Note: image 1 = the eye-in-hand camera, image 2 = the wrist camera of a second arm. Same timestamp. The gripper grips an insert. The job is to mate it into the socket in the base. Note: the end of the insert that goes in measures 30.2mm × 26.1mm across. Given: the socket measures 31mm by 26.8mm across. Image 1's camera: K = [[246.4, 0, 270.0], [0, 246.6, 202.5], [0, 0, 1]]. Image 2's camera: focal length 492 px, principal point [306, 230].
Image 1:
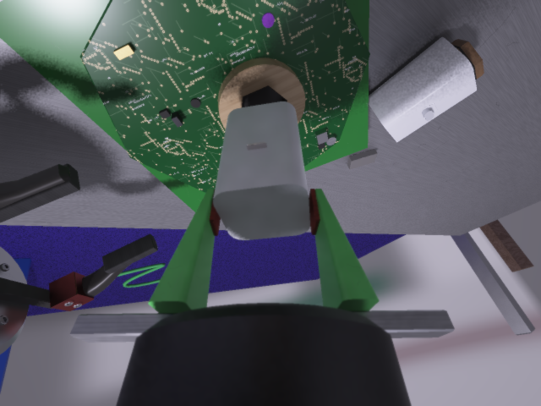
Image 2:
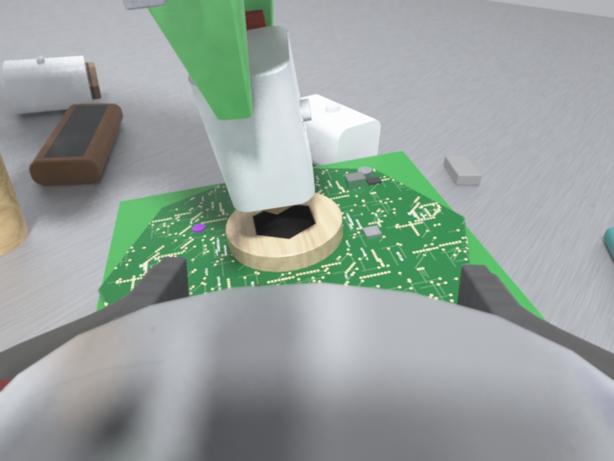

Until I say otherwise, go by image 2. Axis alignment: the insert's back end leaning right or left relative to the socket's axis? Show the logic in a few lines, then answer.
Leading end at [276, 191]
30 mm back along its center line: [261, 136]
If it were straight, that would be at [267, 128]
The difference has a component of 6.5 px left
At about 2.48 px/mm, that's 6.5 / 2.48 = 2.6 mm
Its back end leans asin(2.6 / 30) = 5° that way, so its leading end points right
=> left
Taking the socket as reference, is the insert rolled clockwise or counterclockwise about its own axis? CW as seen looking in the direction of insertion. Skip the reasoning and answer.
clockwise
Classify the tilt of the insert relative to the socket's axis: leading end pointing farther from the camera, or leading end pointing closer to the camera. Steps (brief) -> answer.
If it were straight, the insert would be seen about 60° from end-on
It's seen about 50° from end-on
Its back end leans 60 - 50 = 10° closer to the camera, so its leading end points farther from the camera
=> farther
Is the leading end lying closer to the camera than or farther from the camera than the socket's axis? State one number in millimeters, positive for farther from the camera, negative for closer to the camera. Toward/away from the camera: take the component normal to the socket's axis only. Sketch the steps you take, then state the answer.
Image 2: leading end at [276, 191], socket at [283, 219]
Image 1: leading end at [264, 126], socket at [263, 110]
Let g be the gap along the axis, d the offset away from image 2's camera, and s the offset to the right in image 2
s ≈ -1.1 mm
In image 2 it looks 12.6 mm out along the axis: 0.83 g + 0.55 d = 12.6
In image 1 it looks -2.0 mm across the axis (right is positive): 1.0 d - 0.02 s = -2.0
Solving: g = 16.5 mm, d = -2.0 mm
=> -2.0
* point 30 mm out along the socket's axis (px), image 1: [273, 141]
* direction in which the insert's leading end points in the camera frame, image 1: [-0.01, -0.77, 0.64]
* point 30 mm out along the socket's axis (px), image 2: [275, 162]
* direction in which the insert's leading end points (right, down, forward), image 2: [0.16, 0.69, 0.71]
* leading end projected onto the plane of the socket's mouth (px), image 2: [281, 222]
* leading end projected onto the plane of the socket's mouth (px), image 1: [259, 110]
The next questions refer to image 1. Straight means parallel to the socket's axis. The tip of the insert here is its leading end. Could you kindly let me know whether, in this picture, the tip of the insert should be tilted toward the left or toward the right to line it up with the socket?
The tip should be tilted toward the left.
